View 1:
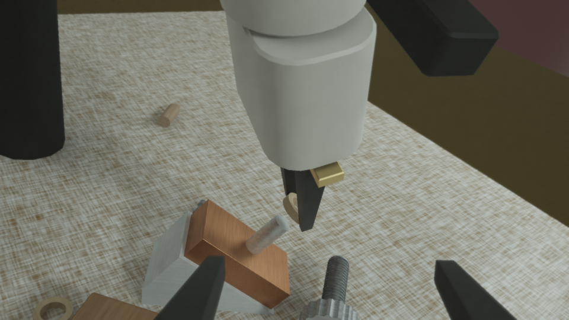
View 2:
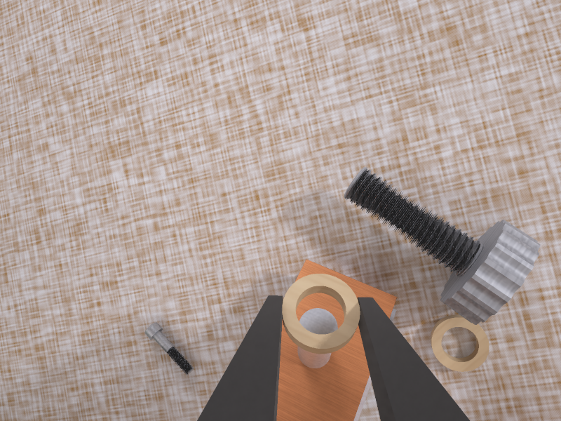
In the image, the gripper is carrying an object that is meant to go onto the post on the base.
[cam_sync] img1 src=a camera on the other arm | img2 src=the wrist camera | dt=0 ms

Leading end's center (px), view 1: (294, 211)
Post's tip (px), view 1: (282, 222)
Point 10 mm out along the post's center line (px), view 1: (293, 213)
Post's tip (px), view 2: (318, 327)
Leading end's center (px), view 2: (319, 315)
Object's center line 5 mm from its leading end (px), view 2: (320, 310)
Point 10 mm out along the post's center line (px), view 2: (319, 316)
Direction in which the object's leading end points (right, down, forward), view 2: [0.02, 0.54, 0.84]
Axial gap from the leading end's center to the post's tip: 11.5 mm
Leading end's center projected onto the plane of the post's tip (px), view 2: (317, 328)
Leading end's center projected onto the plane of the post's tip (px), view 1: (282, 222)
